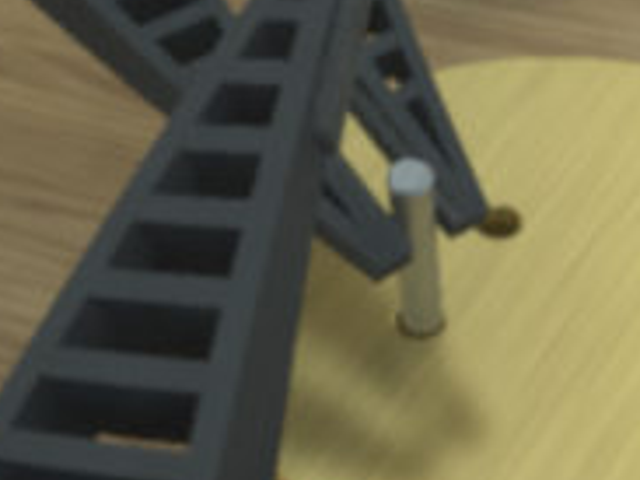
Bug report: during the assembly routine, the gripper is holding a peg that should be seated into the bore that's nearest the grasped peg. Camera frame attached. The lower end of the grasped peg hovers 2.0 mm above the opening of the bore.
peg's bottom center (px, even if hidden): [423, 317]
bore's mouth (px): [419, 319]
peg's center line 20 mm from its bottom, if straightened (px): [418, 229]
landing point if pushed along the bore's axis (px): [423, 325]

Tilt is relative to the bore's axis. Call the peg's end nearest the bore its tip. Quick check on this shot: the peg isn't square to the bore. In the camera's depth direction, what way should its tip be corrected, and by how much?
Toward the camera, 8°

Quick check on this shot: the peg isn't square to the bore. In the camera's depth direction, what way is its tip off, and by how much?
Away from the camera, 8°
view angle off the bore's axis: 42 degrees
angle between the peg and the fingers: 77 degrees
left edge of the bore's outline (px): [394, 319]
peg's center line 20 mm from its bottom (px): [415, 243]
